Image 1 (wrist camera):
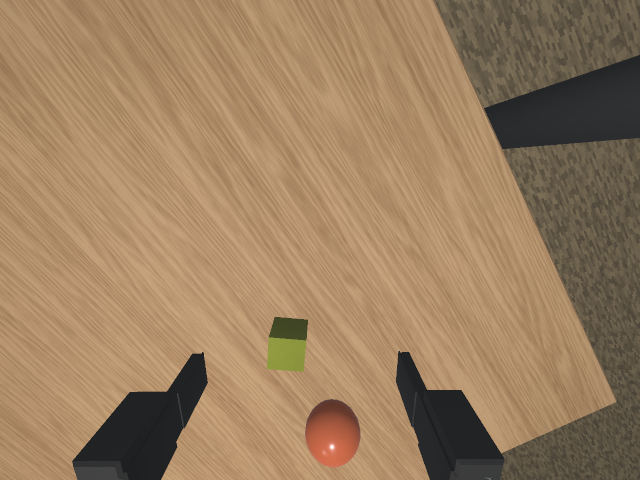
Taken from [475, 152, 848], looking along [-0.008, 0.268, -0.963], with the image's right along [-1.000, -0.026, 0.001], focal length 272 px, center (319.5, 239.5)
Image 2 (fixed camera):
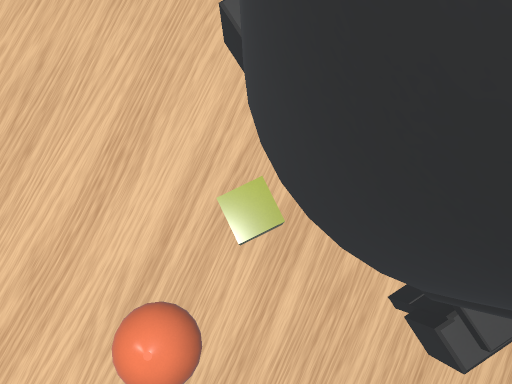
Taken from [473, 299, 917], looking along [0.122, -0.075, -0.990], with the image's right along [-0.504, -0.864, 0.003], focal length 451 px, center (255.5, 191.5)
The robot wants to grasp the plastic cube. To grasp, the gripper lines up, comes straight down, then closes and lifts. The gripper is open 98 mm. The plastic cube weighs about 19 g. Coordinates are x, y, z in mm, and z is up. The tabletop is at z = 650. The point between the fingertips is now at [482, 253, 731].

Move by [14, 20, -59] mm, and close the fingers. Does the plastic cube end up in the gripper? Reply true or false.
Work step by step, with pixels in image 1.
Open fingertips: [221, 332] and [353, 331]
Their height above the table: 21 mm
Way in: clear.
The fingers overlap it by 6 mm from their tips.
Width at the pads: 27 mm
Once gripped, the pads press on it head-on.
Weight: about 19 g
Center of mass: [288, 343], 11 mm horizontally from the middle of where it's gripped
The pads can hold that.
Answer: true
